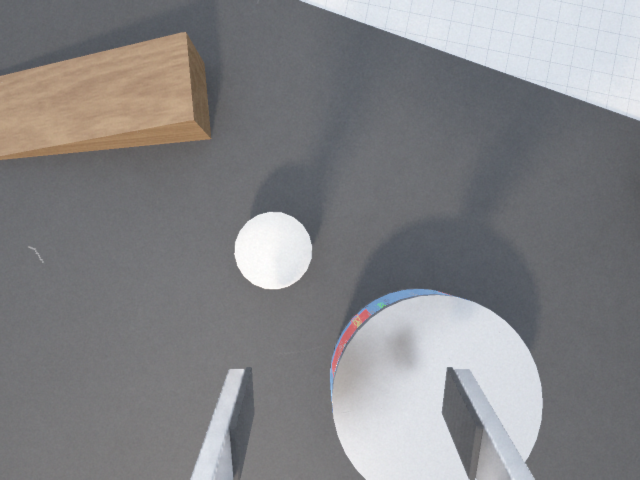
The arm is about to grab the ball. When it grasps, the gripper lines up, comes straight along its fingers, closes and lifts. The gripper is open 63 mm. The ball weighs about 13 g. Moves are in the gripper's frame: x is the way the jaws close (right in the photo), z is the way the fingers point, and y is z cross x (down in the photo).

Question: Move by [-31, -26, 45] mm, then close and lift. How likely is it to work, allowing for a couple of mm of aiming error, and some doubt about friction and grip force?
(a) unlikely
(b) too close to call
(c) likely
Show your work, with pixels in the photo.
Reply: Open fingertips: [192, 266] and [342, 266]
Their height above the table: 31 mm
Way in: clear.
The fingers overlap it by 2 mm from their tips.
They meet a corner or a slope.
That's too steep for friction to hold.
Answer: a

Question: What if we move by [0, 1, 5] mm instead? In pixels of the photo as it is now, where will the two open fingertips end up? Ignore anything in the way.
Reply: [256, 382] and [438, 382]

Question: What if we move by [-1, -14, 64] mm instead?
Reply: [270, 275] and [403, 275]
